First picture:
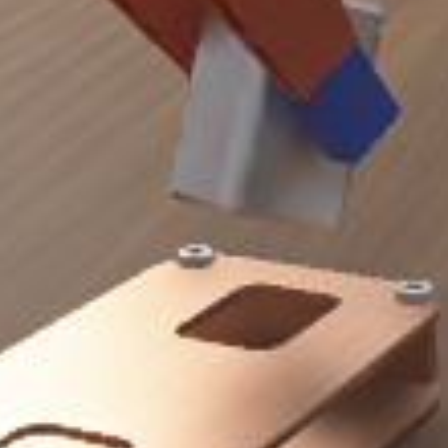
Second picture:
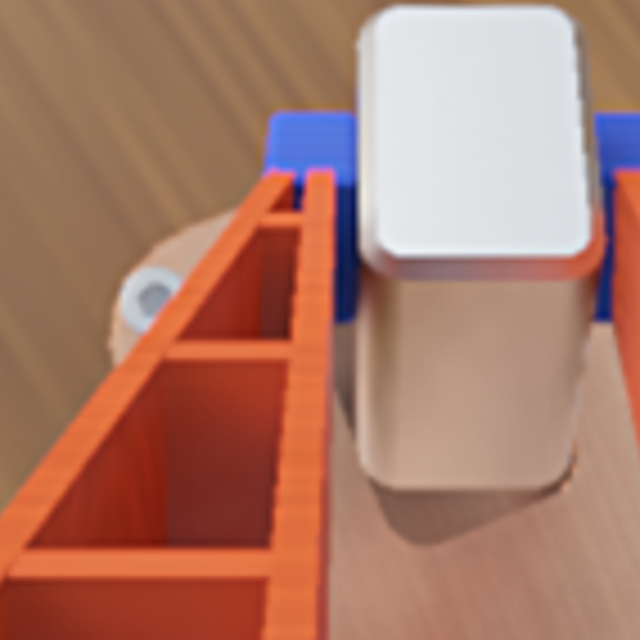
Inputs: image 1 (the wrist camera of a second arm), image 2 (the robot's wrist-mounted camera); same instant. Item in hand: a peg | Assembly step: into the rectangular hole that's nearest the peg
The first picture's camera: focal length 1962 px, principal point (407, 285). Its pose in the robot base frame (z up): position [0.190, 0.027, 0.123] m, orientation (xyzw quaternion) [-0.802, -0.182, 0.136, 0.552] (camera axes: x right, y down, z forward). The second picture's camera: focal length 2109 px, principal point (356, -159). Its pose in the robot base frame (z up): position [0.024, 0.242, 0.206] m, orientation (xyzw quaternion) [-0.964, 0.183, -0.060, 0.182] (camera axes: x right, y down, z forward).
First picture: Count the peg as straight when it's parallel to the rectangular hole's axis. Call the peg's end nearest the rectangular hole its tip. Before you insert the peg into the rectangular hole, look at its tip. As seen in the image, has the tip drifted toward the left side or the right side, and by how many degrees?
The left side, 14 degrees
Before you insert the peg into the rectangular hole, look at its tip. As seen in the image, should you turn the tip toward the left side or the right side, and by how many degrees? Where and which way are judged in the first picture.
The right side, 14 degrees
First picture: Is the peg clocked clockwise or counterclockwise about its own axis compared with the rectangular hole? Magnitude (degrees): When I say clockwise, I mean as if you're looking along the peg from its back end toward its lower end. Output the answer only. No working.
Clockwise, 22°
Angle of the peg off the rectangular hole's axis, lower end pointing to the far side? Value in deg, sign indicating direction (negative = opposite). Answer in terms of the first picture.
-14
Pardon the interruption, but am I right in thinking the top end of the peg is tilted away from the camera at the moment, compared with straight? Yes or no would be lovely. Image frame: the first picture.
Yes
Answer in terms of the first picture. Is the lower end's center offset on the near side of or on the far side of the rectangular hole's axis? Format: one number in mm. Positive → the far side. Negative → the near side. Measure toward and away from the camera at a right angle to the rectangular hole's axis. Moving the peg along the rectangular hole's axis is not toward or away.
-0.2
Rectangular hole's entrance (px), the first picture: (259, 315)
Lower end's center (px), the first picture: (254, 214)
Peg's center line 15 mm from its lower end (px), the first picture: (274, 113)
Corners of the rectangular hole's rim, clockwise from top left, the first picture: (163, 334), (248, 280), (351, 297), (271, 354)
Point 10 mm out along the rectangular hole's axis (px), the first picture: (256, 252)
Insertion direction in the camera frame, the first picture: [0.02, 0.94, 0.35]
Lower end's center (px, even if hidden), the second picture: (460, 361)
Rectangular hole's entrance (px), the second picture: (442, 385)
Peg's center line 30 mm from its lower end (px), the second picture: (476, 153)
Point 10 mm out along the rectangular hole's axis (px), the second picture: (453, 369)
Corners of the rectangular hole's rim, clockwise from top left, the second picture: (297, 294), (482, 220), (591, 479), (400, 561)
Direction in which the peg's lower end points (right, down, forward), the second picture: [0.00, 0.67, 0.74]
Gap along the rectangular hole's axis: 15.9 mm
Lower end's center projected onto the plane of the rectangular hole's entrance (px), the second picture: (443, 387)
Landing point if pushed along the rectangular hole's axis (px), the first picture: (258, 316)
